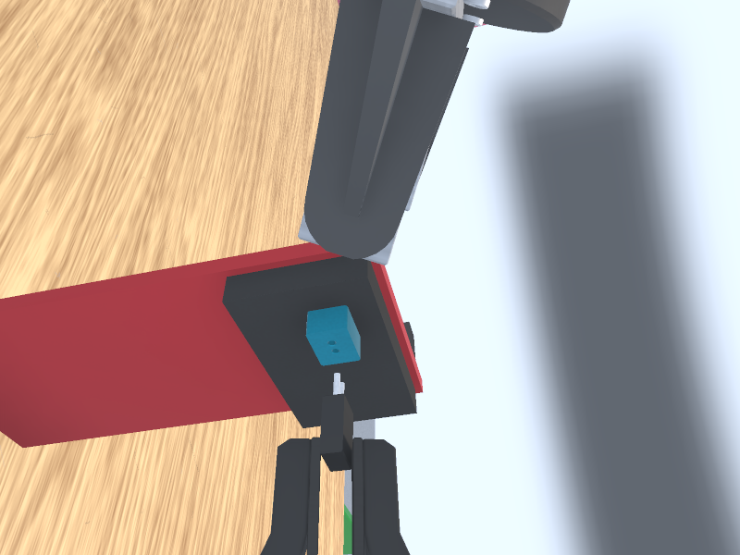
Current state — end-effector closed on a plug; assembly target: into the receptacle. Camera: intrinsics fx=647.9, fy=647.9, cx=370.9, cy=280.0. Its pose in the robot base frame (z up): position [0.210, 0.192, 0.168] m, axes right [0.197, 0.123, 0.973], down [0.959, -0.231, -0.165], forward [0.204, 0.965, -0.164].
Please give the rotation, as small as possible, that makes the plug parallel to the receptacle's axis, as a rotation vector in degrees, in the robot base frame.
[0, 0, 1]
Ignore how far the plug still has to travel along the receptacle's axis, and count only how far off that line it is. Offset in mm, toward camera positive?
16.6 mm
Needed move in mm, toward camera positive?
-16.6 mm
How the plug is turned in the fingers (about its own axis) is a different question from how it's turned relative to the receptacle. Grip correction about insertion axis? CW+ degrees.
+15°
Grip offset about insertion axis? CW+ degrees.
-15°
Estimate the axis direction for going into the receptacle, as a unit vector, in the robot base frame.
[-0.58, 0.82, 0.00]
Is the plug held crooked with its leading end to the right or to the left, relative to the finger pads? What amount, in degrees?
Right, 1°
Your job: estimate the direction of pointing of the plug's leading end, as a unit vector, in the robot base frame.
[-0.57, 0.82, 0.01]
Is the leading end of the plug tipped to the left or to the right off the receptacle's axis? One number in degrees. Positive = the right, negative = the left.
1
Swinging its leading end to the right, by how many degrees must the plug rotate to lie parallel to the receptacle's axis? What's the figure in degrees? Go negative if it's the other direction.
-1
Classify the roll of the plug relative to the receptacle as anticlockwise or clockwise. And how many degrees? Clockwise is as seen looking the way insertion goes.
Clockwise, 2°
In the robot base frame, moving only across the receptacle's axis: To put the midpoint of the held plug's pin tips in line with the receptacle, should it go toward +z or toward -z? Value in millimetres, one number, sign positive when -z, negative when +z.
6.2
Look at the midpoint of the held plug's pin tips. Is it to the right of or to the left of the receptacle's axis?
Right
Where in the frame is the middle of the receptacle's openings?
(333, 347)
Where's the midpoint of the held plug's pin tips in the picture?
(339, 379)
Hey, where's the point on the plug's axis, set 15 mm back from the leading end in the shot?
(336, 443)
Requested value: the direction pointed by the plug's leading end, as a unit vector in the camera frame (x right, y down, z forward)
[0.00, -0.74, 0.68]
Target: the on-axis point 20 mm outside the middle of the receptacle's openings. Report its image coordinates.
(331, 418)
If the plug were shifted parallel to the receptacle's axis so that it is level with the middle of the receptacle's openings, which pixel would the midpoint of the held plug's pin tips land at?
(341, 305)
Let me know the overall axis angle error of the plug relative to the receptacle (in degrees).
1°
